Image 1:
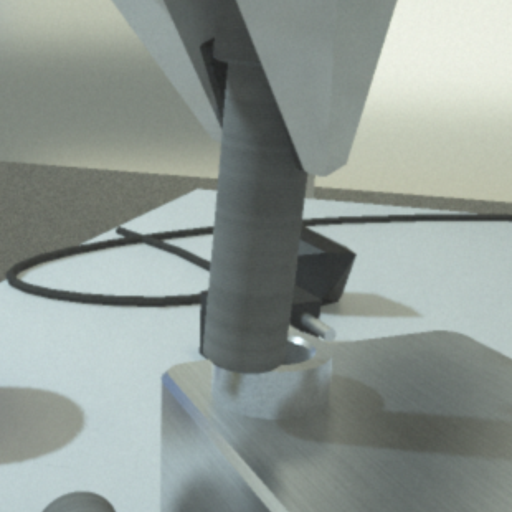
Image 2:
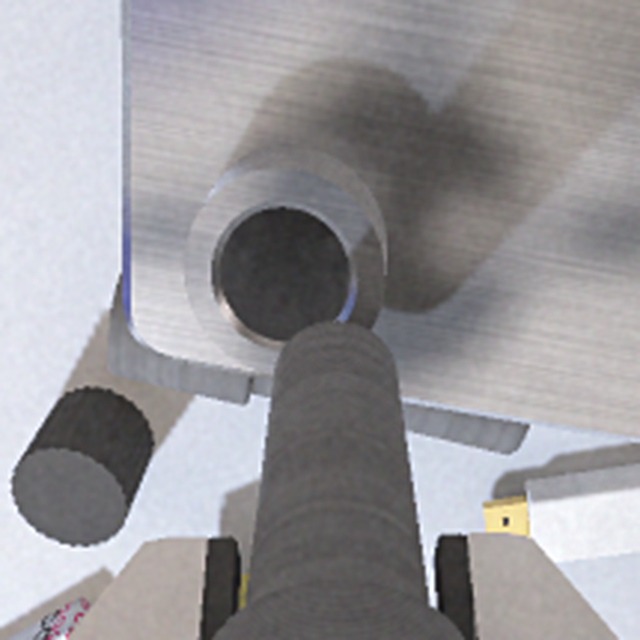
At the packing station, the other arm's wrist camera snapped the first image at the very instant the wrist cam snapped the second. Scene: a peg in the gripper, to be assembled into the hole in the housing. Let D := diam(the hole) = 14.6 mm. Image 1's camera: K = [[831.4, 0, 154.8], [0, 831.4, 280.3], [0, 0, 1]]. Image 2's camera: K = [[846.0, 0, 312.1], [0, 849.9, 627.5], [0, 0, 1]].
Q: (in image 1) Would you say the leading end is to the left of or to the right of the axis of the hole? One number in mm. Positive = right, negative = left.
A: -5.1
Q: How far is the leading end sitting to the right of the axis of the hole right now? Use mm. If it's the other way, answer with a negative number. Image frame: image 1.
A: -5.1
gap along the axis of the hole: 2.1 mm
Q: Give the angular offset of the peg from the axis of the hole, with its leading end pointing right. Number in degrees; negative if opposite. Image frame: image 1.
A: -3
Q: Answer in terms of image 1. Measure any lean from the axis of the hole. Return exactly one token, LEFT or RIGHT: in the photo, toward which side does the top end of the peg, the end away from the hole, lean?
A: RIGHT
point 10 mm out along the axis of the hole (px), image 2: [274, 317]
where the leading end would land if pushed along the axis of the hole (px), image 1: [243, 369]
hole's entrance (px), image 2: [284, 280]
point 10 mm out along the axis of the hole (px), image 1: [274, 297]
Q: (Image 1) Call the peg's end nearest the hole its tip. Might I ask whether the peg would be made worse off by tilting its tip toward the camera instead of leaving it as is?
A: No
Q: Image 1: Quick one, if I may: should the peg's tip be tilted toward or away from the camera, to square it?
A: Toward
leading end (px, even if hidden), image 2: [335, 379]
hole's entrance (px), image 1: [272, 348]
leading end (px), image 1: [243, 358]
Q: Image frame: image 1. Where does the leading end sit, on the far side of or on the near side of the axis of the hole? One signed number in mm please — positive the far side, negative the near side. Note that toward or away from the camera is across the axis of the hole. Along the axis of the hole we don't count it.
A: -10.8
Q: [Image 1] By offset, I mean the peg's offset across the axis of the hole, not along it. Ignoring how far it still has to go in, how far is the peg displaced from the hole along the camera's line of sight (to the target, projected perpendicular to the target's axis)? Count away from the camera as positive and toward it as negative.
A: -10.8 mm
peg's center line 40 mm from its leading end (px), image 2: [337, 592]
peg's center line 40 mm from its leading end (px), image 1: [267, 130]
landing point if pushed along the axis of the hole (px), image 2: [336, 371]
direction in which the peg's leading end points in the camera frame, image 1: [-0.06, 0.94, 0.33]
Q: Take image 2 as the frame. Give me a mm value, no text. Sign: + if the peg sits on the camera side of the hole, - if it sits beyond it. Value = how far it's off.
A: -9.1
